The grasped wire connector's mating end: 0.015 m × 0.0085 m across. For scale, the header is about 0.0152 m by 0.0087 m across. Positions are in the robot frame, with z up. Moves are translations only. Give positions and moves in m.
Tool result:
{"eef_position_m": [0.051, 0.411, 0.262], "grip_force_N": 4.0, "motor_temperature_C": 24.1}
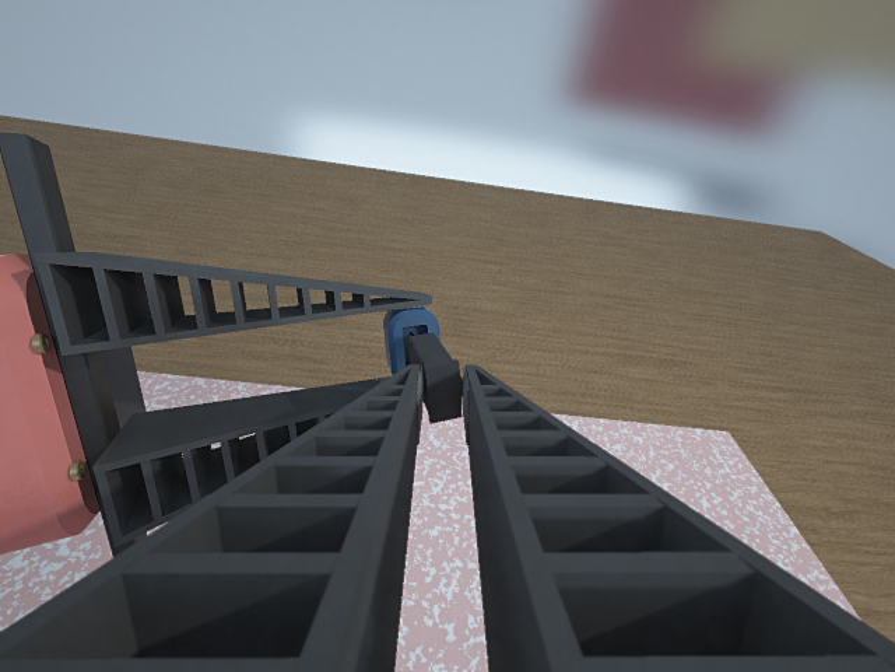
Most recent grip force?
4.0 N
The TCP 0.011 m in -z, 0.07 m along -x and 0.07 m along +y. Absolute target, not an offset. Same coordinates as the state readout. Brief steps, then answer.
Now at [0.051, 0.411, 0.262]
Move by [-0.070, 0.070, -0.011]
x: 0.051 - 0.070 = -0.019
y: 0.411 + 0.070 = 0.481
z: 0.262 - 0.011 = 0.251
Final answer: [-0.019, 0.481, 0.251]
